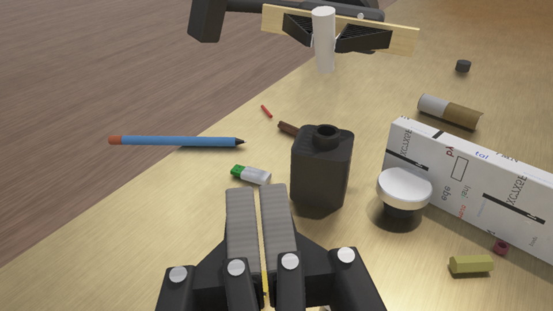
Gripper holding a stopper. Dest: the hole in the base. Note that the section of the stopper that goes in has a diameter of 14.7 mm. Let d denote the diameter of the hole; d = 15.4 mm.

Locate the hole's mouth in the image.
(326,130)
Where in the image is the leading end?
(325,69)
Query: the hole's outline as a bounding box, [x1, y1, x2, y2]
[317, 126, 336, 136]
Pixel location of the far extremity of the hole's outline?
(326,126)
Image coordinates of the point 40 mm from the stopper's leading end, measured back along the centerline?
(323,16)
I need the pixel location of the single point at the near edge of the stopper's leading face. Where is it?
(325,73)
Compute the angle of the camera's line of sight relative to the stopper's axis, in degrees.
59.3°
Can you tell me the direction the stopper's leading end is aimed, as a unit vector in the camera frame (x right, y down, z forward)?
[0.12, 0.73, 0.68]
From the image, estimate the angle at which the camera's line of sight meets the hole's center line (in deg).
58.3°
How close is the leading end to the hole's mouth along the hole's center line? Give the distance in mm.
54.1 mm
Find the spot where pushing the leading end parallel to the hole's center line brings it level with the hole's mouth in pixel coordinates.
(320,131)
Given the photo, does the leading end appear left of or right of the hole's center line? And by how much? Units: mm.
left, 4.9 mm
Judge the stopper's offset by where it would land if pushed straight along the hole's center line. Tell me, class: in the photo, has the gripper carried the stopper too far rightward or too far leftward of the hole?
It has carried it too far leftward.
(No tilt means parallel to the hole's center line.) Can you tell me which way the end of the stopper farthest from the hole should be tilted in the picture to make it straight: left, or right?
Right
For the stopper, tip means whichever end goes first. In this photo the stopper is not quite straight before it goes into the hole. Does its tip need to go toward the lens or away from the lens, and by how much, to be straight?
Toward the lens, 8.1°
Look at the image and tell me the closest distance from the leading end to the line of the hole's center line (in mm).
5.3 mm
